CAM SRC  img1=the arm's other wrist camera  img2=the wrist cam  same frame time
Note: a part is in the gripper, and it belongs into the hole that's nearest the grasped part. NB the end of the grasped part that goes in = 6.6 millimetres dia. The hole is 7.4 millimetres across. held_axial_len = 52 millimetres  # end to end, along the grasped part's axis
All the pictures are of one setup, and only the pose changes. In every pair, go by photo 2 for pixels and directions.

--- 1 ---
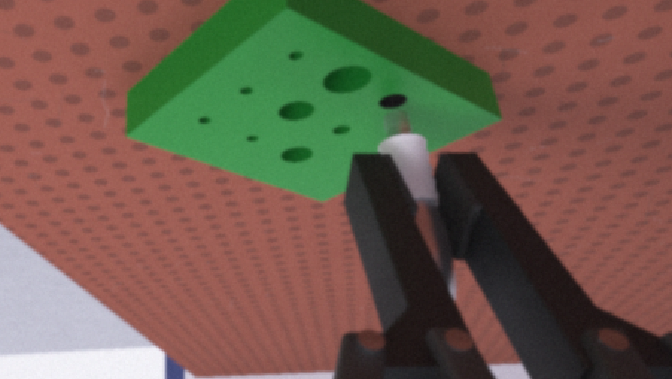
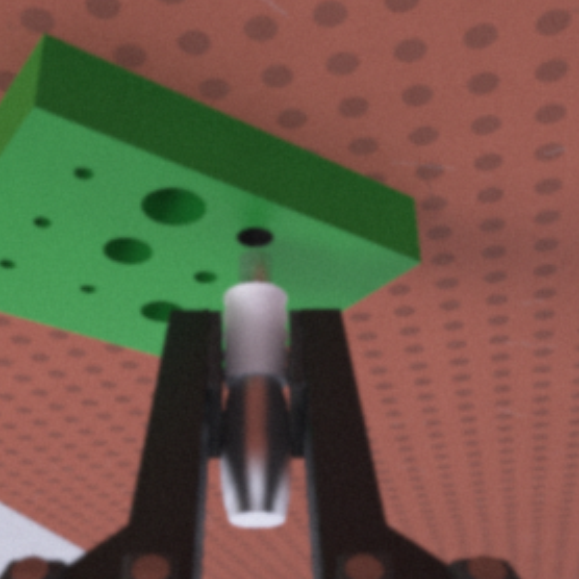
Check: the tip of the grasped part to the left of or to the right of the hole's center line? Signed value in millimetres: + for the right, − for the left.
0.0
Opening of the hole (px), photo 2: [254, 237]

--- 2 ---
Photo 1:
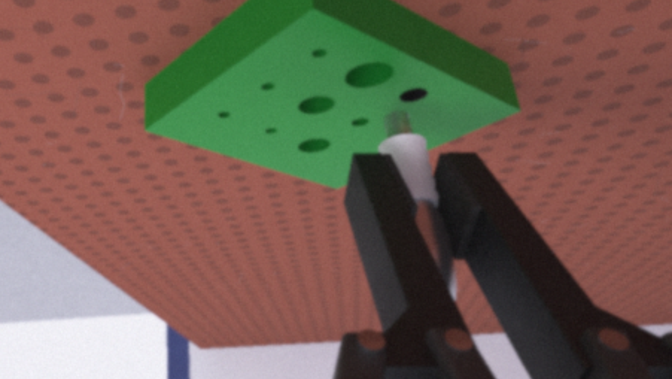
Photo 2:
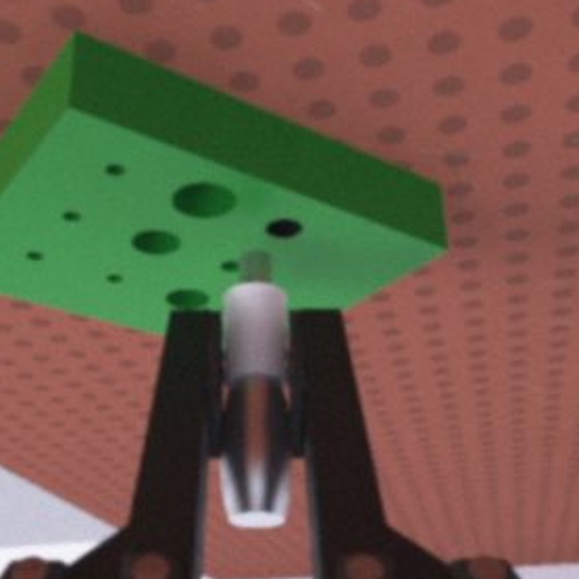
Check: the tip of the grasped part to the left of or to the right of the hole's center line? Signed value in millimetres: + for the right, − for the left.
-5.9
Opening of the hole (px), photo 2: [283, 228]

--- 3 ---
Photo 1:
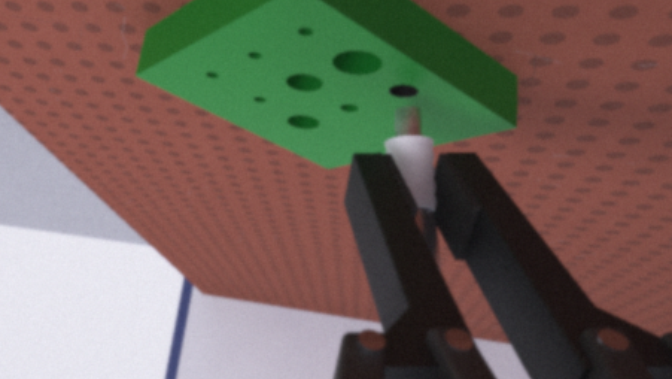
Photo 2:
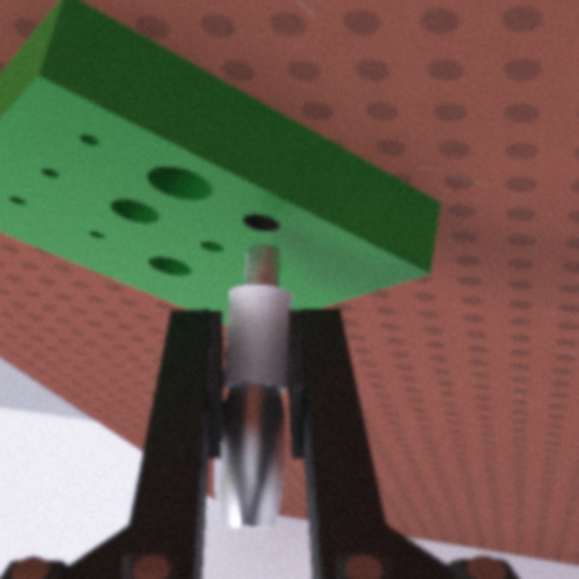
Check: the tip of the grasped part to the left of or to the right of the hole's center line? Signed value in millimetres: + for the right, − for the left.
+1.5
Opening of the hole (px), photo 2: [261, 223]

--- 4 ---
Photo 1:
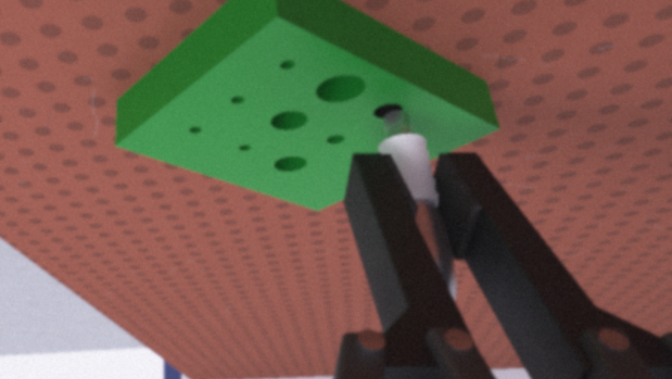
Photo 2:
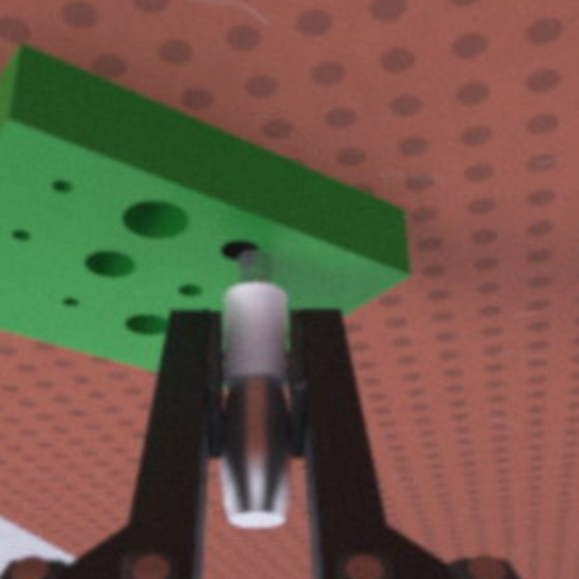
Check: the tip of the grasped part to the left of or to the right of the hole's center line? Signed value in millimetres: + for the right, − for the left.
+3.0
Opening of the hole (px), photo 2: [239, 250]
